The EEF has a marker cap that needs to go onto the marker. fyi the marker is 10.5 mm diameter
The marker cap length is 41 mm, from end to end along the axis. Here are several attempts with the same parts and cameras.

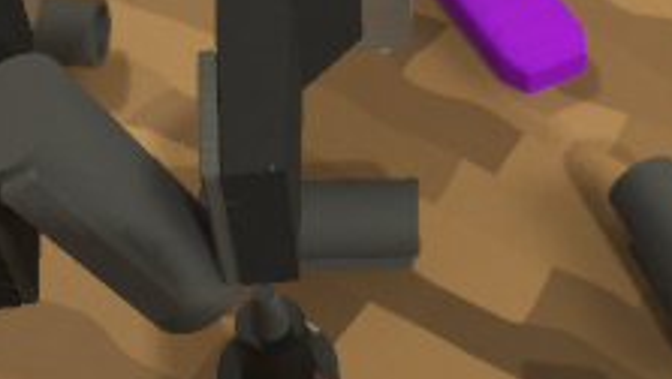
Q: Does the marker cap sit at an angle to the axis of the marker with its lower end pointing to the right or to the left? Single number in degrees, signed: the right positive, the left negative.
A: 22
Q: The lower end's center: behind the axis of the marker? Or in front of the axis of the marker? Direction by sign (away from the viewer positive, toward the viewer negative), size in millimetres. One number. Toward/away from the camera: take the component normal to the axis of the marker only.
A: 2.0
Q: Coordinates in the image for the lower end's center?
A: (195, 281)
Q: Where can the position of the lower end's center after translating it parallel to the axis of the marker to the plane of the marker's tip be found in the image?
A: (198, 292)
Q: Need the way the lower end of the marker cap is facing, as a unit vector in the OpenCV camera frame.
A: [0.41, 0.34, 0.85]

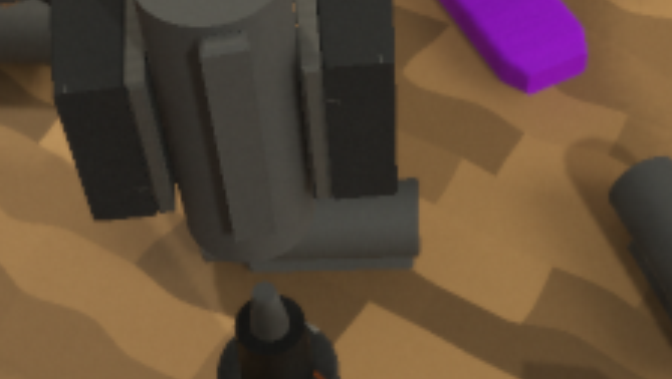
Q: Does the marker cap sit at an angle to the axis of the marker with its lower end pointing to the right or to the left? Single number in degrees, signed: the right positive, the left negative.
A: 0
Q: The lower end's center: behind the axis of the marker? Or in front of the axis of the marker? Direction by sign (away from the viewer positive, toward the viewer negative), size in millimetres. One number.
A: 0.0
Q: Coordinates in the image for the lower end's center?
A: (250, 210)
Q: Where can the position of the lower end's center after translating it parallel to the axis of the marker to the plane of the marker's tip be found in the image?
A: (264, 292)
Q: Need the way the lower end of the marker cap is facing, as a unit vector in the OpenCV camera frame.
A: [0.04, 0.41, 0.91]

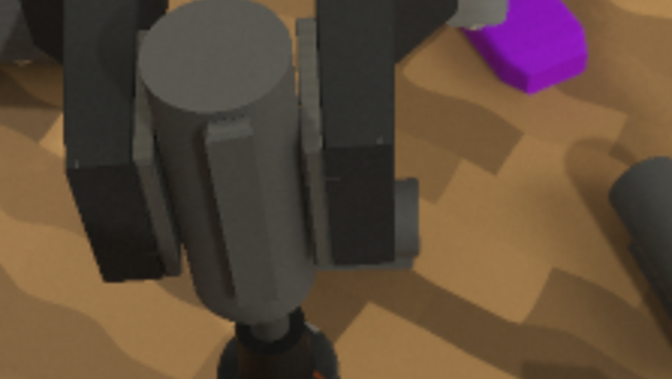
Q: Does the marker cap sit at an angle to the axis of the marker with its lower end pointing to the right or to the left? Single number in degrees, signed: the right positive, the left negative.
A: 0
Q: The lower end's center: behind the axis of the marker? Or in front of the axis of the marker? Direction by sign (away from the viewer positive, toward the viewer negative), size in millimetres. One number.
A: -2.6
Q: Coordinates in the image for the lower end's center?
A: (254, 271)
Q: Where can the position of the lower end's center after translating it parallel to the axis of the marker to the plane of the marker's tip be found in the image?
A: (261, 310)
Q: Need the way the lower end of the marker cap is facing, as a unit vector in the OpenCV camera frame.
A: [0.04, 0.41, 0.91]

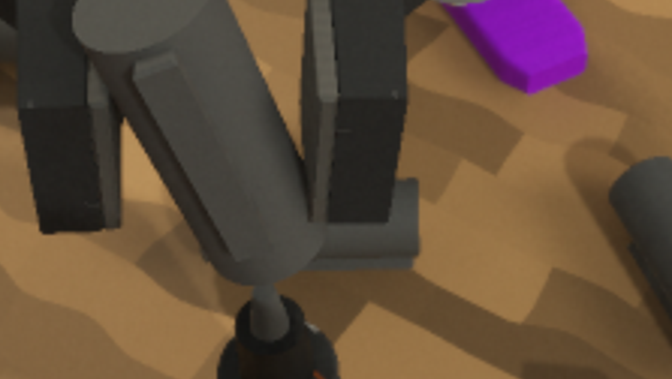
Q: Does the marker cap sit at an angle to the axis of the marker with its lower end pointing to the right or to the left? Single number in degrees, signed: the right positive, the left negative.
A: 12
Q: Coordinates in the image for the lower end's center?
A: (267, 235)
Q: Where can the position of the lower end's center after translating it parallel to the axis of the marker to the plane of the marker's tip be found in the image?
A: (276, 291)
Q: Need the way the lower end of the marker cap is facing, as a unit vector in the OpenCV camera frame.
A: [0.26, 0.46, 0.85]
